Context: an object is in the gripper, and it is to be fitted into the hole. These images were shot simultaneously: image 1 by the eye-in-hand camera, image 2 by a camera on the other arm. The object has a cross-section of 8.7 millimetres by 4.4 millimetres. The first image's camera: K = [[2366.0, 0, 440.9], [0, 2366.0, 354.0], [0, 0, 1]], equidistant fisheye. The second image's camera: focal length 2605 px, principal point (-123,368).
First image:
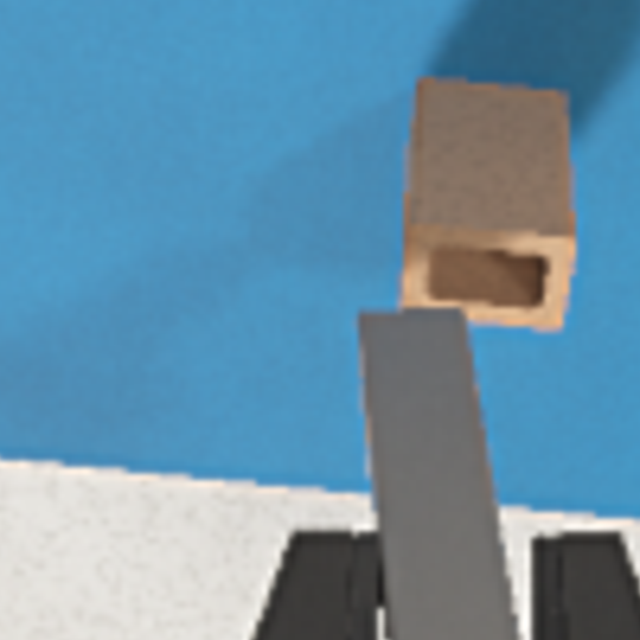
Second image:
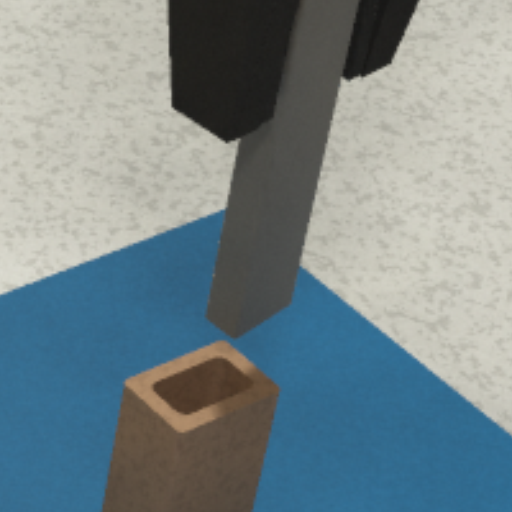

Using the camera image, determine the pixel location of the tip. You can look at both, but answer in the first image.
(411,331)
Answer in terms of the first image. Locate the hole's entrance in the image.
(487,277)
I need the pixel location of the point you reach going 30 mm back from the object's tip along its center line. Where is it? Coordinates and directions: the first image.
(442,566)
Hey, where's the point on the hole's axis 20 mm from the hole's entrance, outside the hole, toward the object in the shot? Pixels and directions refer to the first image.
(489,431)
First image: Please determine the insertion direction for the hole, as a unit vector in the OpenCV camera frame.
[0.01, -0.60, 0.80]
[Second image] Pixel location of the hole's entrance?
(202,385)
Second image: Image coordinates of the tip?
(248,309)
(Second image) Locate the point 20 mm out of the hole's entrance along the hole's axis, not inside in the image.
(234,227)
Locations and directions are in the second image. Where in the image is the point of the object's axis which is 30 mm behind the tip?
(296,79)
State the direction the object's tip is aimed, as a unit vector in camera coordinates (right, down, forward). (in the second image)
[-0.05, 0.69, 0.72]
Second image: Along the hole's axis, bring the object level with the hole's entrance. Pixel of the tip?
(237,358)
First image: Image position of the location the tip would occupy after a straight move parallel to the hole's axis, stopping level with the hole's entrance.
(412,284)
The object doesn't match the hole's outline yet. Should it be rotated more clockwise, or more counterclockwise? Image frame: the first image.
It should be rotated more clockwise.
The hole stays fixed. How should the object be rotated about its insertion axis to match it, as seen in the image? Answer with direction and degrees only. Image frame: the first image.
clockwise 7 degrees
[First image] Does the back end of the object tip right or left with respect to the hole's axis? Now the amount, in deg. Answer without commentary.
Right, 5°
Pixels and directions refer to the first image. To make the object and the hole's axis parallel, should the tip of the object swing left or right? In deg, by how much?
Right, 5°
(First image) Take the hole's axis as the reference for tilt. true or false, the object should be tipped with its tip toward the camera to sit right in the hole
true
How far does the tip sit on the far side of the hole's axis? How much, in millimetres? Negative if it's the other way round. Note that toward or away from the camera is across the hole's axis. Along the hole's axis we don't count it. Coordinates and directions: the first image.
0.8
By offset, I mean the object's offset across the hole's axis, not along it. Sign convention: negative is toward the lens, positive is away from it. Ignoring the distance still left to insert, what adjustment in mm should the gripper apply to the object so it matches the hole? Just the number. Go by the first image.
-0.8
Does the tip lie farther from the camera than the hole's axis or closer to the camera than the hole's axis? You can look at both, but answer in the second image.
Farther
